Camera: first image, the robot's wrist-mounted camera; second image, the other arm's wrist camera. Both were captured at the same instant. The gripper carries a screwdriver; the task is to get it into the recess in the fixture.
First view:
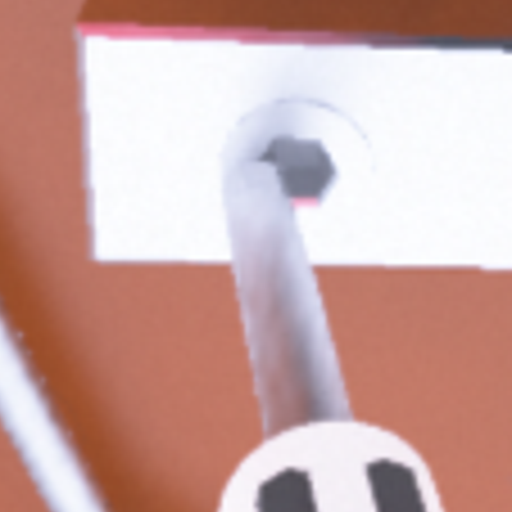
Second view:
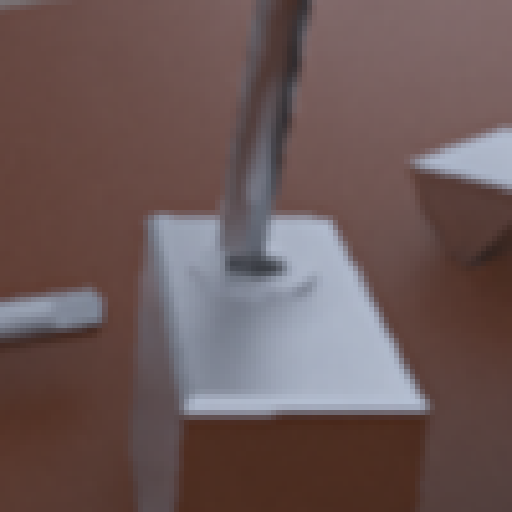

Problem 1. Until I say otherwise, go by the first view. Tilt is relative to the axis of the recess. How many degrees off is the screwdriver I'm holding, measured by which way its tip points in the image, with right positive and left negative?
-8.6°
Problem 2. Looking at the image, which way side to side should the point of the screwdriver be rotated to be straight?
Right
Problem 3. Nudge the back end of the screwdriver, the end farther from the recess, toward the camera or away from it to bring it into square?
Away from it
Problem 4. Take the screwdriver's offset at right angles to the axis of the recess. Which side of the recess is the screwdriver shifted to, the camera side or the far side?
The far side, 2 mm.
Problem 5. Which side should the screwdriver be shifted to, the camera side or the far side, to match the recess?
The camera side, 2 mm.
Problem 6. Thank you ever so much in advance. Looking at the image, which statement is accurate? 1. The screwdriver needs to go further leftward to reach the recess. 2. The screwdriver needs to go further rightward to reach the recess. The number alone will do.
2
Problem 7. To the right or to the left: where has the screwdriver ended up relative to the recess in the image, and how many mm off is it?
To the left, 5 mm
